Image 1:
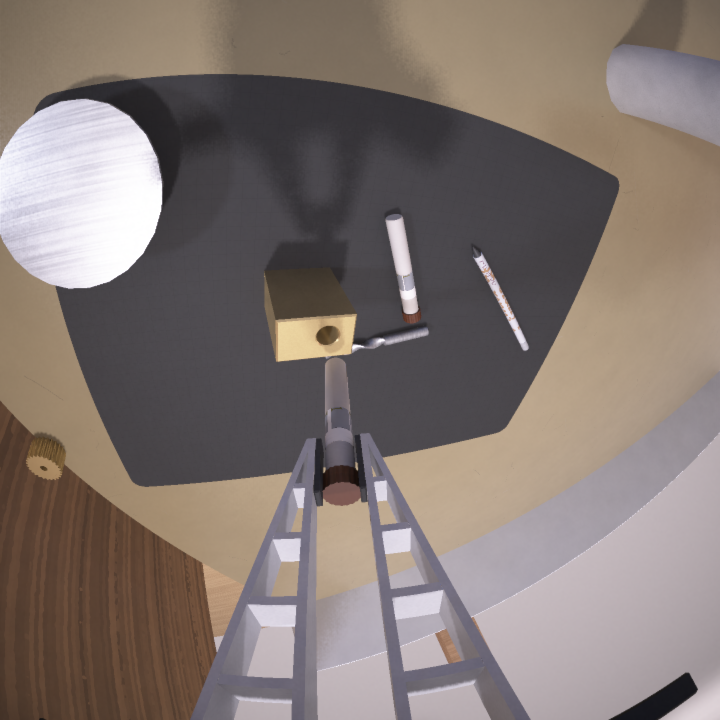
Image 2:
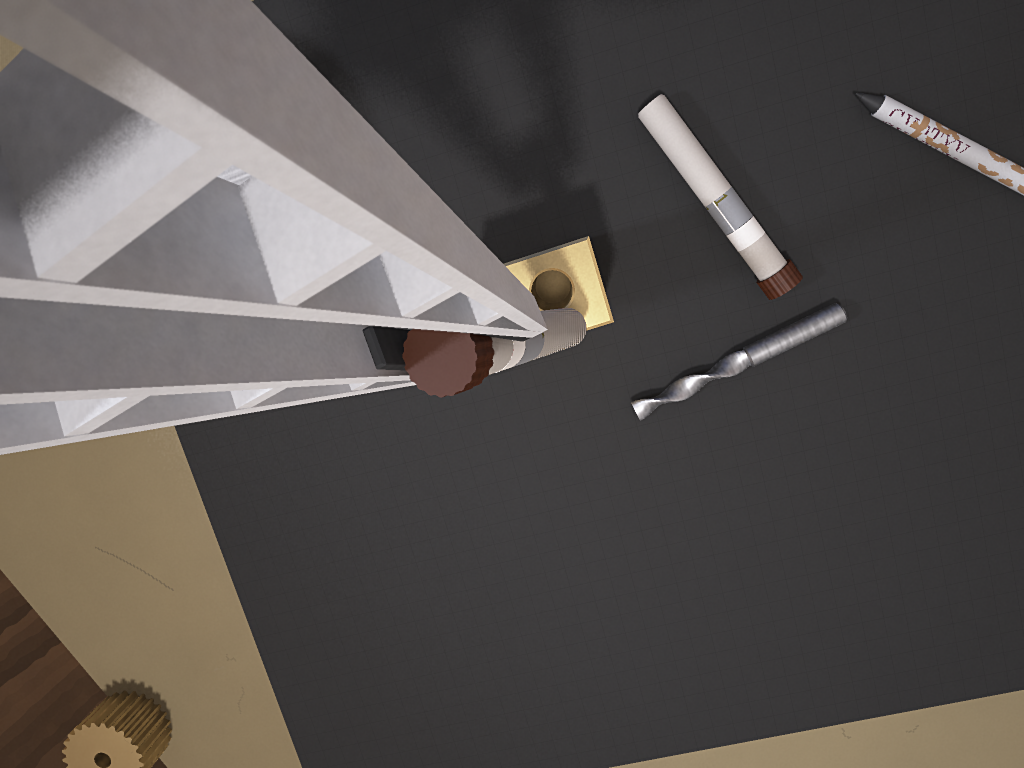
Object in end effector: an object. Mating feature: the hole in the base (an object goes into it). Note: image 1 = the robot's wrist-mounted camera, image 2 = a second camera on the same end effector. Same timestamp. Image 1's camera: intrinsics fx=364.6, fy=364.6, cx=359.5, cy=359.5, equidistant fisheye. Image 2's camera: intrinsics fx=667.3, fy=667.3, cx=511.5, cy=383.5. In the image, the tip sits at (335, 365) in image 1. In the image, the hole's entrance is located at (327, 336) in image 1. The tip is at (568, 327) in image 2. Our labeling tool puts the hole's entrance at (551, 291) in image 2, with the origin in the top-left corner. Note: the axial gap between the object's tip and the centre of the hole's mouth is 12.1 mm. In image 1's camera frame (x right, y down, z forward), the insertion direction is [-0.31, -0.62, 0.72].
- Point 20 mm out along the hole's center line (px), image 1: (338, 359)
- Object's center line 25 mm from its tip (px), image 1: (336, 395)
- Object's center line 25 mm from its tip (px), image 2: (541, 333)
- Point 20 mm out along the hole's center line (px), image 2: (551, 295)
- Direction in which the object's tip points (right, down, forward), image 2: [0.34, -0.14, 0.93]
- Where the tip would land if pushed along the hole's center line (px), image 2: (567, 323)
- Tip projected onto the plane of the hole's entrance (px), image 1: (329, 351)
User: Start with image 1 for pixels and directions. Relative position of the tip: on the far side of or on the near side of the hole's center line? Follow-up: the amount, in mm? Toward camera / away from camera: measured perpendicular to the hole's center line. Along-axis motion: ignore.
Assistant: 10.3 mm to the far side
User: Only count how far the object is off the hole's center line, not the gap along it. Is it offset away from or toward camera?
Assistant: Away
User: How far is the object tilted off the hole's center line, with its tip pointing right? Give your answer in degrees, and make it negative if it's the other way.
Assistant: 11
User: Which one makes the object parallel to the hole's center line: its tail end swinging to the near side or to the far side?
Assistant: Far side
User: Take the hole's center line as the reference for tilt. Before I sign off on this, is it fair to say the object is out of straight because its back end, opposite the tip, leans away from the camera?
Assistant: No
